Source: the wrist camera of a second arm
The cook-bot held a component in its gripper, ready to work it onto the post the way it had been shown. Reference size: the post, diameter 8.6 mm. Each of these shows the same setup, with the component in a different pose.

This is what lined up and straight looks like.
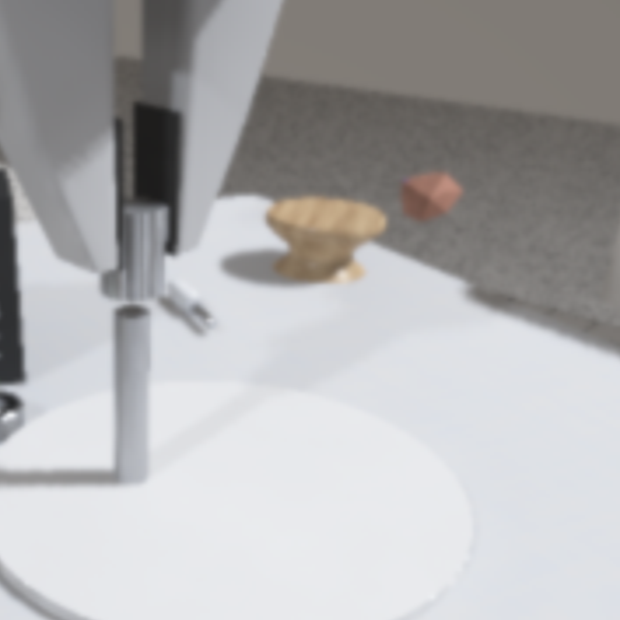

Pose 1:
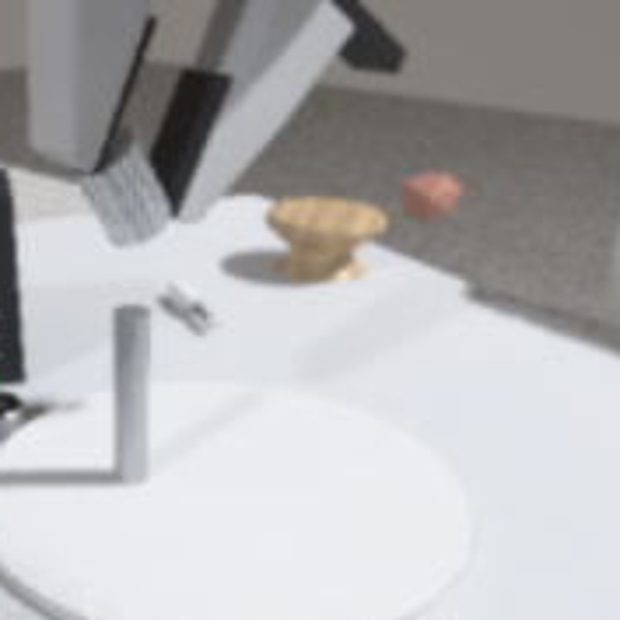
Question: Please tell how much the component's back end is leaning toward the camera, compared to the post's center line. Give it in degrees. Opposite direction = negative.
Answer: +22.0
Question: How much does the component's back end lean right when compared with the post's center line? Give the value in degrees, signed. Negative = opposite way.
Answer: -23.7
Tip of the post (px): (131, 311)
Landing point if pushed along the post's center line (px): (139, 316)

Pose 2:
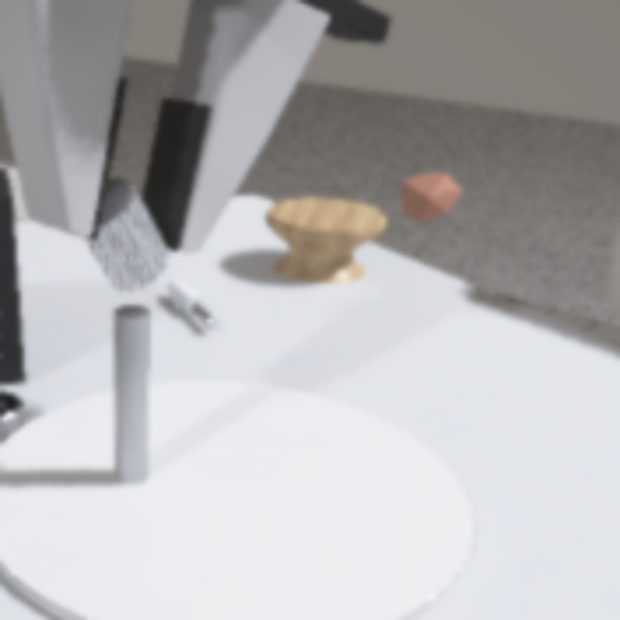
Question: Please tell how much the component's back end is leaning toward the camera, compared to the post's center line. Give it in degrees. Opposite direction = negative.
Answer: +25.7
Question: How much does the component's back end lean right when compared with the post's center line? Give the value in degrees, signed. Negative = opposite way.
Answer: -24.0
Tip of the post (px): (131, 311)
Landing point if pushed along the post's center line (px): (138, 314)

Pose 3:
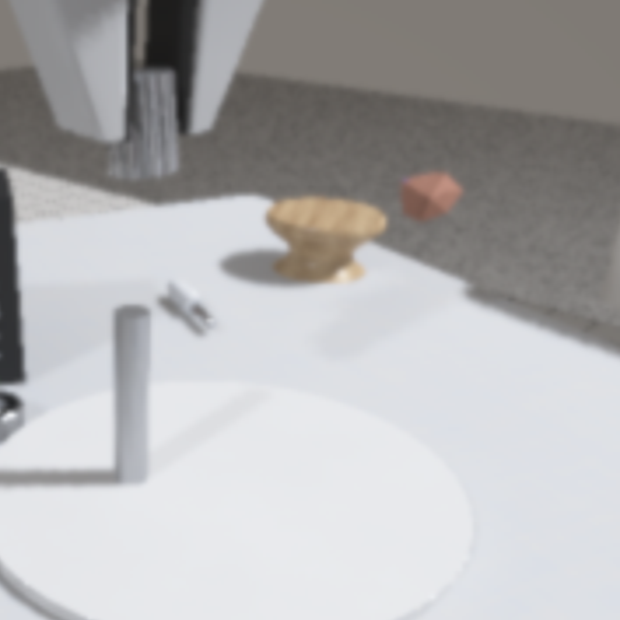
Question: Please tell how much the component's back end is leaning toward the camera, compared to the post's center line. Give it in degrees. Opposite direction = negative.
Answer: -0.4
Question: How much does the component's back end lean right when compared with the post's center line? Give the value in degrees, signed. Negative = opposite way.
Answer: -6.1
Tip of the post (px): (131, 311)
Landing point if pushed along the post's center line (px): (143, 307)

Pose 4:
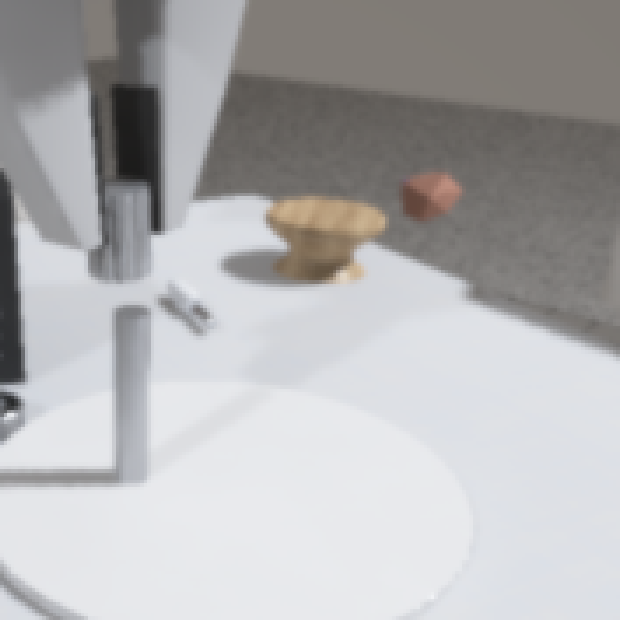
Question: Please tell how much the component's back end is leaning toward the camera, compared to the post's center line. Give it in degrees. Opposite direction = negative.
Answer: +2.5
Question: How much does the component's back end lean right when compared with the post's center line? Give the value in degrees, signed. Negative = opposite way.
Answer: -2.9
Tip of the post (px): (131, 311)
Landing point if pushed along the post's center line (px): (120, 305)

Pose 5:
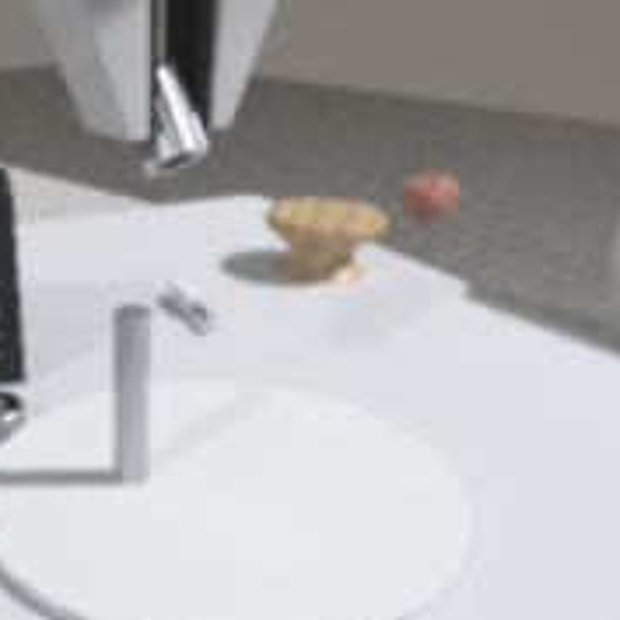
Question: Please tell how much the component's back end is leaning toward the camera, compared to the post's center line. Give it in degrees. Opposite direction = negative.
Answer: -27.0
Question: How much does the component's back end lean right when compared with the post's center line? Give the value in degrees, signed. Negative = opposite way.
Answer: -22.0
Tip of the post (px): (131, 311)
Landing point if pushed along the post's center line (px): (171, 301)

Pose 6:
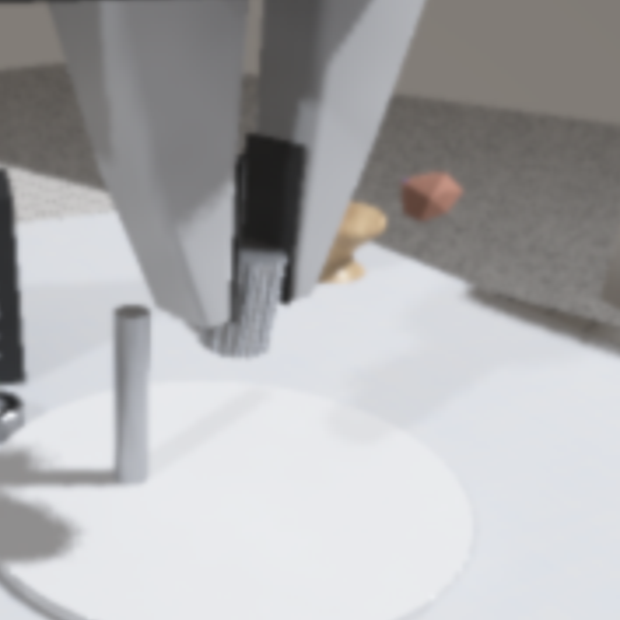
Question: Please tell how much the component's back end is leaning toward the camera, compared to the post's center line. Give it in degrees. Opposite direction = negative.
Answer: +2.6
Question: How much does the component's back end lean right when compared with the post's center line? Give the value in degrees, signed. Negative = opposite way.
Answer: +5.0
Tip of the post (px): (131, 311)
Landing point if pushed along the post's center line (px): (231, 360)

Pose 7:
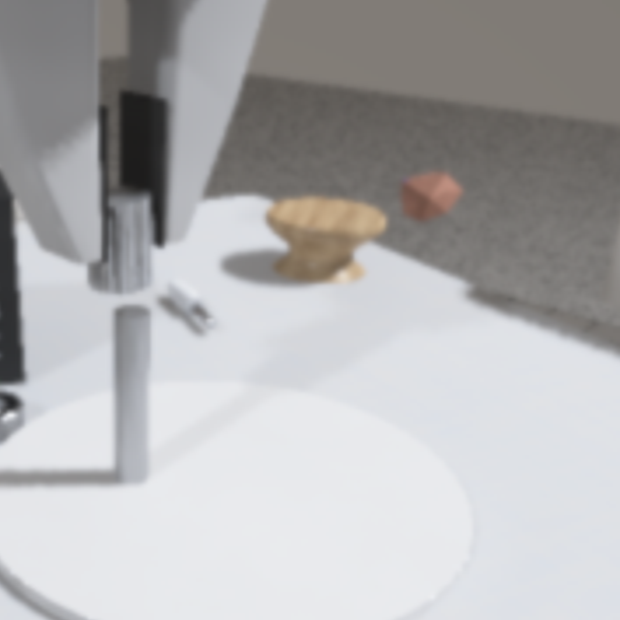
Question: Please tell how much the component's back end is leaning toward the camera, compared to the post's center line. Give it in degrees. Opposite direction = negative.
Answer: +2.2
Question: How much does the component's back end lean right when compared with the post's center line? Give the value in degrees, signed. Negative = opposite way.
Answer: -3.0
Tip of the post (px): (131, 311)
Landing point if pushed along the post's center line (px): (121, 314)
